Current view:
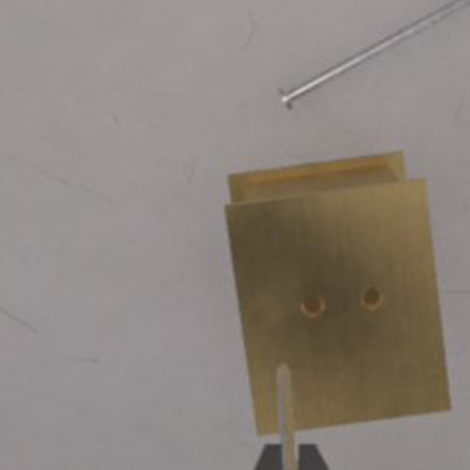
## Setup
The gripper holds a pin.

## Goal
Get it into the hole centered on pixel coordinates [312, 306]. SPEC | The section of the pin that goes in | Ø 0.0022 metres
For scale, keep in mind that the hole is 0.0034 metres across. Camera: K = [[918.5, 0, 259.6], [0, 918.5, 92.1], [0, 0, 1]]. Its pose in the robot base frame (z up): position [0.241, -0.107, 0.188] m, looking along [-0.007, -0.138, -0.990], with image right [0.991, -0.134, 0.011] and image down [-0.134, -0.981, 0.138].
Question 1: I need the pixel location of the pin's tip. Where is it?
(282, 363)
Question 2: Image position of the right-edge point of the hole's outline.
(321, 305)
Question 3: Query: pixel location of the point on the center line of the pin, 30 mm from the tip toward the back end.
(288, 457)
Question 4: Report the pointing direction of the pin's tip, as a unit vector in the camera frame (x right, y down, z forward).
[0.00, -0.15, 0.99]
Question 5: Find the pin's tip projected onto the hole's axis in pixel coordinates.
(316, 328)
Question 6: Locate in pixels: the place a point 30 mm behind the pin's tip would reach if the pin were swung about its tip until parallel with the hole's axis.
(290, 454)
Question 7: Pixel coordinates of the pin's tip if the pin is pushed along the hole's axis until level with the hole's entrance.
(280, 339)
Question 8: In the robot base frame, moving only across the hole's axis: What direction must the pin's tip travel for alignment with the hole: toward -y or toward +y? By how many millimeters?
+y, 5.5 mm
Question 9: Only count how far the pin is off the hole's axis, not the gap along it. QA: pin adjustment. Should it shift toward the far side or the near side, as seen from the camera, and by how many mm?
Near side, 5.5 mm
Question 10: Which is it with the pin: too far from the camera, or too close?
Too far from the camera, 5.5 mm.
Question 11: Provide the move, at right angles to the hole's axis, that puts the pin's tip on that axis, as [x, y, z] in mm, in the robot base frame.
[6.7, 5.5, 0.0]
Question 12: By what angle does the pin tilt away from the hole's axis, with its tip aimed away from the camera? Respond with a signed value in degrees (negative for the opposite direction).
-1
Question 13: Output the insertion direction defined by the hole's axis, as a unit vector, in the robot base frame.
[0.00, 0.00, -1.00]
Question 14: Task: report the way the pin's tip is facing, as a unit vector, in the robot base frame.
[0.01, 0.01, -1.00]
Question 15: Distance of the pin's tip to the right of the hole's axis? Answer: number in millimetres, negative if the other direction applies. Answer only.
-6.6
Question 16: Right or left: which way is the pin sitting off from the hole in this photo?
left
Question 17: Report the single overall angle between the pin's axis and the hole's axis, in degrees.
1 deg
